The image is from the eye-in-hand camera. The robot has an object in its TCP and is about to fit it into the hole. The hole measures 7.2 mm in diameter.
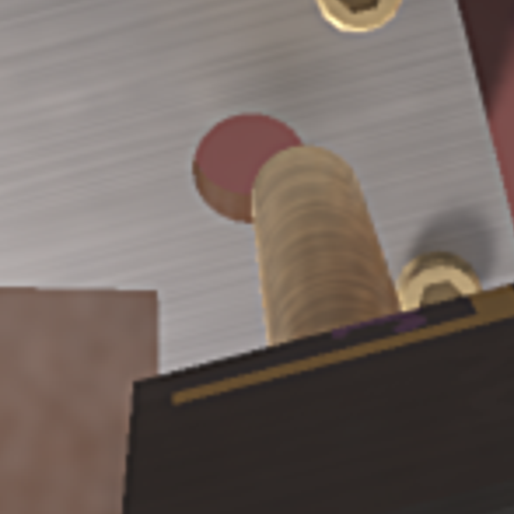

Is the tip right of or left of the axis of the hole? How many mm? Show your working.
Tip at (306, 200), hole at (250, 168)
Gap along the axis ≈ 9.4 mm
Pushed straight in, it lands at (297, 142)
Its miss has a component of 49.6 px right
Scale that way ≈ 16.28 px/mm
Offset = 49.6 / 16.28 = 3.0 mm
Answer: right, 3.0 mm
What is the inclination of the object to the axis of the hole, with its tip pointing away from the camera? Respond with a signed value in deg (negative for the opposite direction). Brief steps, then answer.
If it were straight, the object would be seen about 22° from end-on
It's seen about 14° from end-on
Its tail end leans 22 - 14 = 8° toward the camera, so its tip points away from the camera
Answer: +8
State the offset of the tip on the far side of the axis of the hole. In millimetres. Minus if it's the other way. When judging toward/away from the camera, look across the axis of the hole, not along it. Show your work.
Tip at (306, 200), hole at (250, 168)
Gap along the axis ≈ 9.4 mm
Pushed straight in, it lands at (297, 142)
Its miss has a component of 20.5 px toward the camera
Scale that way ≈ 15.38 px/mm
Offset = 20.5 / 15.38 = 1.3 mm
Answer: -1.3
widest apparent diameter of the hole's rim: 116 px
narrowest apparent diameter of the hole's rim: 109 px
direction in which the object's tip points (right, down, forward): [0.04, -0.06, 1.00]
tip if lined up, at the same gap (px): (256, 228)
